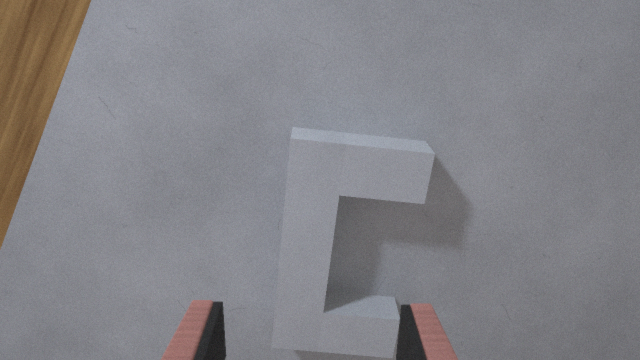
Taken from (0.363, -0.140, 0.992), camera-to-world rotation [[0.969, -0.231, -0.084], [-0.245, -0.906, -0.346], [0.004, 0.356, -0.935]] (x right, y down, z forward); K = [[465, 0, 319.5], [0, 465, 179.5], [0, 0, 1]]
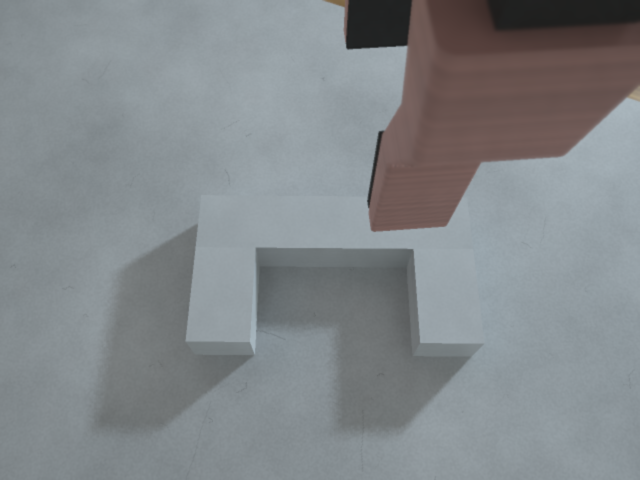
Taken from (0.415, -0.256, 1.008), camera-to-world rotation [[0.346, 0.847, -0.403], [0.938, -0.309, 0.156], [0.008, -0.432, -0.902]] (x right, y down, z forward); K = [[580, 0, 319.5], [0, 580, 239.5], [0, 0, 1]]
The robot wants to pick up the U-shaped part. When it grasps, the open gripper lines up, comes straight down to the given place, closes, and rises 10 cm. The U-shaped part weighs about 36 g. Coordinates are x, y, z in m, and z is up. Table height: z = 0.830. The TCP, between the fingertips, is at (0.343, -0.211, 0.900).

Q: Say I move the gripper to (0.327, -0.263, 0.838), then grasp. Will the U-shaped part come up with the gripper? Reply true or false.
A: false

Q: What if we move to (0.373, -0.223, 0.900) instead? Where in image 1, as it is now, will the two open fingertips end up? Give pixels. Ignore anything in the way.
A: (357, 342) and (527, 344)

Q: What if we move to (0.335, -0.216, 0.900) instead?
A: (201, 348) and (370, 351)

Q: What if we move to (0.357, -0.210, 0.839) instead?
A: (292, 207) and (408, 209)

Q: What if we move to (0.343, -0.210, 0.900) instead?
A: (223, 325) and (397, 328)
